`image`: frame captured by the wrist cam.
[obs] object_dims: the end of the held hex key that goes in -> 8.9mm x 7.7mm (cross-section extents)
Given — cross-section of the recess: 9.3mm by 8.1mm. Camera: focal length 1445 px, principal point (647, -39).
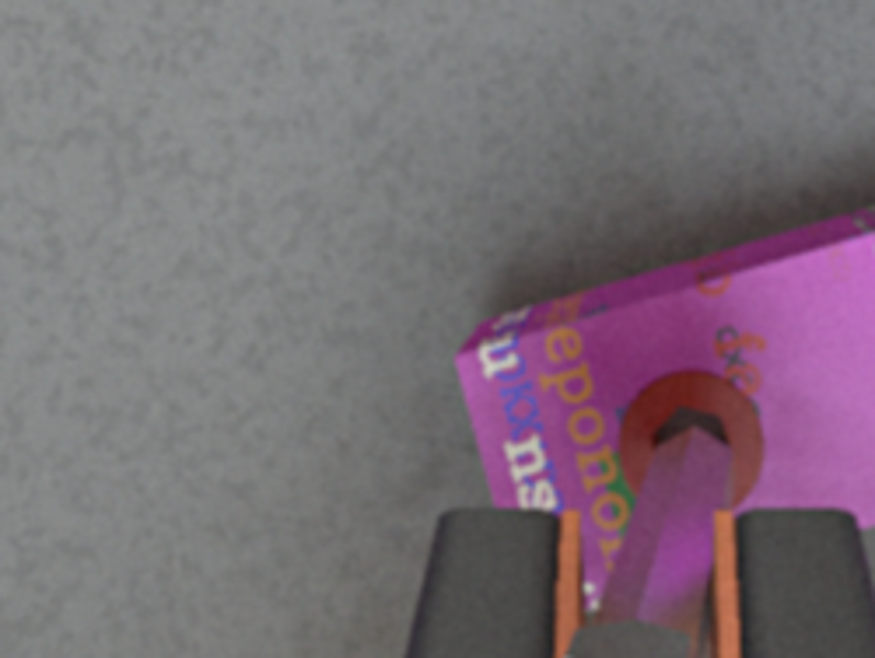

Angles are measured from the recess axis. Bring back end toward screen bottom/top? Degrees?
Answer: Toward screen top, 2°

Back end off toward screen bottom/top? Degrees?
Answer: Toward screen bottom, 2°

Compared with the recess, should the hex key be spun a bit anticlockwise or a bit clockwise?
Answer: anticlockwise

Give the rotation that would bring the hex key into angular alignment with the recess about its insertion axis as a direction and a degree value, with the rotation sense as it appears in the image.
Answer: anticlockwise 16 deg

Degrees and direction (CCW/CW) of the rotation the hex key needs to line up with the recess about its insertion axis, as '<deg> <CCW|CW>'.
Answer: 16 CCW

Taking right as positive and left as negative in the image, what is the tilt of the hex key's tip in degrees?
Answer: 6°

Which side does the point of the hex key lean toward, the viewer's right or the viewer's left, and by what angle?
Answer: The viewer's right, 6°

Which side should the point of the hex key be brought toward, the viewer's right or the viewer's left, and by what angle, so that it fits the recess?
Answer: The viewer's left, 6°
